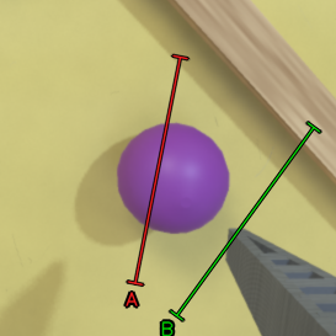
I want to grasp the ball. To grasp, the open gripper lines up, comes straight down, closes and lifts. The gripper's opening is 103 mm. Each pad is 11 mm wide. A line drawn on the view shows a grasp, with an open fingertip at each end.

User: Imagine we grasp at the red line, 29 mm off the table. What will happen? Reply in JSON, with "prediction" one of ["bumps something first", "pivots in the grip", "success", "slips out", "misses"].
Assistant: {"prediction": "success"}
